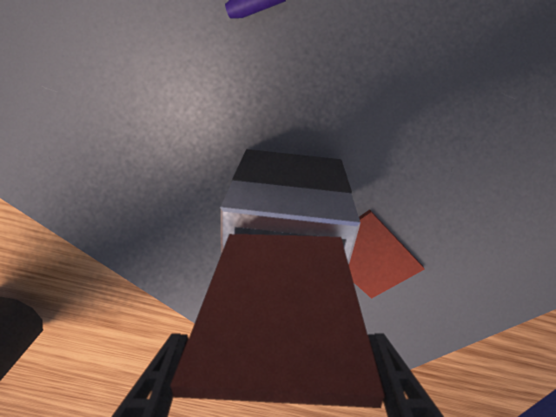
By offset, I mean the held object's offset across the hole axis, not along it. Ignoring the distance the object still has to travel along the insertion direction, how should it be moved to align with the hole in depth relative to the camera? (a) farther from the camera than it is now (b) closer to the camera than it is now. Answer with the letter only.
a
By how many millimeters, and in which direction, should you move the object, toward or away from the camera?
1.3 mm away from the camera
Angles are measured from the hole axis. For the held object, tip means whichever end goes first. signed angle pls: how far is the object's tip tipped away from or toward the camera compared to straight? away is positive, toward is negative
+5°
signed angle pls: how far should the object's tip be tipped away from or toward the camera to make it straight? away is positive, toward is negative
-5°
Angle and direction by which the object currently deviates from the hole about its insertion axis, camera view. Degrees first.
5° counterclockwise
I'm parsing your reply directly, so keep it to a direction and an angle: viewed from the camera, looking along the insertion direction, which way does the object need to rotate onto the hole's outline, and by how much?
clockwise 5°
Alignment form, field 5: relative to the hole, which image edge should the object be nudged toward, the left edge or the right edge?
Right edge
